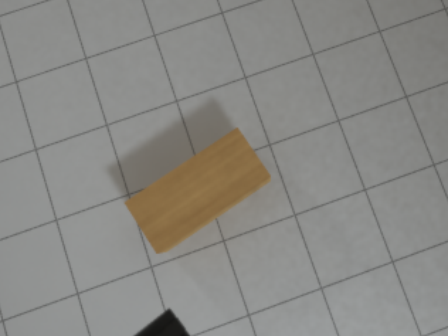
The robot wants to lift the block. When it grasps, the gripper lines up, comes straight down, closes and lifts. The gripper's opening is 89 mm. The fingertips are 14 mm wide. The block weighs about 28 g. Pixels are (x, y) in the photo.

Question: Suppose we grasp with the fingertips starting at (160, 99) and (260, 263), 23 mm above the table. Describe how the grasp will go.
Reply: It's held firmly, and lifts cleanly.
